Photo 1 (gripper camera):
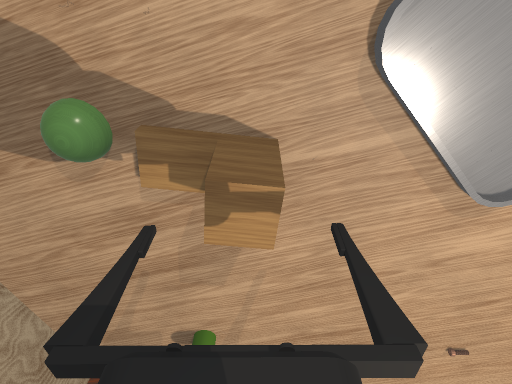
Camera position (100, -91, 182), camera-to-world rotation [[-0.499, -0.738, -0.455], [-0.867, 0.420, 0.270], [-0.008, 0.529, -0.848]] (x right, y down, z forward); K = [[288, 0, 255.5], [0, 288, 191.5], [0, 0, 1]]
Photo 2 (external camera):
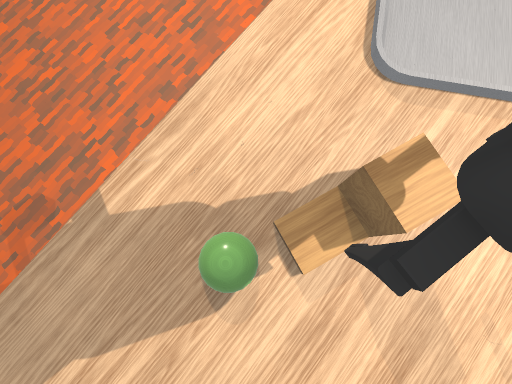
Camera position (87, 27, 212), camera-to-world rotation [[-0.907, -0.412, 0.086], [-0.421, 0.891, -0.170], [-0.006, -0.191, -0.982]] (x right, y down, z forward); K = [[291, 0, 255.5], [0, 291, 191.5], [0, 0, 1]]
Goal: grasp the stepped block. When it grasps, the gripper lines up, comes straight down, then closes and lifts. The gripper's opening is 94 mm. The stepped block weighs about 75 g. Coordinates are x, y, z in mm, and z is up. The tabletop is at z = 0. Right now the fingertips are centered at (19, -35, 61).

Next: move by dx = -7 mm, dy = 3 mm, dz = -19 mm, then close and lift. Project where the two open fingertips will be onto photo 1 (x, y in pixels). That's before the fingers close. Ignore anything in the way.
(169, 218) and (323, 216)

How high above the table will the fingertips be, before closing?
42 mm

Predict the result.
It's held firmly, and lifts cleanly.

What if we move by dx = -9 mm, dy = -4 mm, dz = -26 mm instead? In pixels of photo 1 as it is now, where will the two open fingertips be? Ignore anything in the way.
(183, 209) and (334, 207)

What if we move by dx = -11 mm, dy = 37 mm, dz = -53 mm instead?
(148, 212) and (274, 210)
